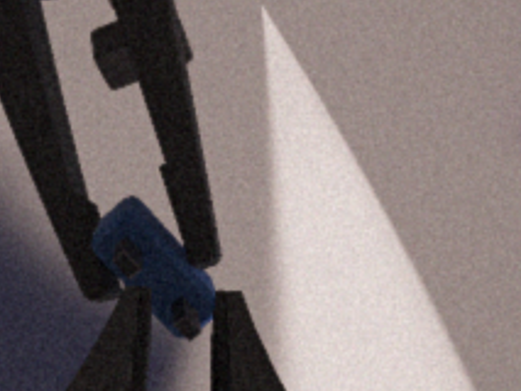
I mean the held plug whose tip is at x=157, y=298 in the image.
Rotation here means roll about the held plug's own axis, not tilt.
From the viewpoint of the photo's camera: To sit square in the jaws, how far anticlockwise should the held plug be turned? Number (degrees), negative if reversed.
-21
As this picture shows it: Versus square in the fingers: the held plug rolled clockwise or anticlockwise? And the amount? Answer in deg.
anticlockwise, 21°
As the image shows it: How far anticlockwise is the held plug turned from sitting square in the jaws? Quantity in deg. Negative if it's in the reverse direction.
21
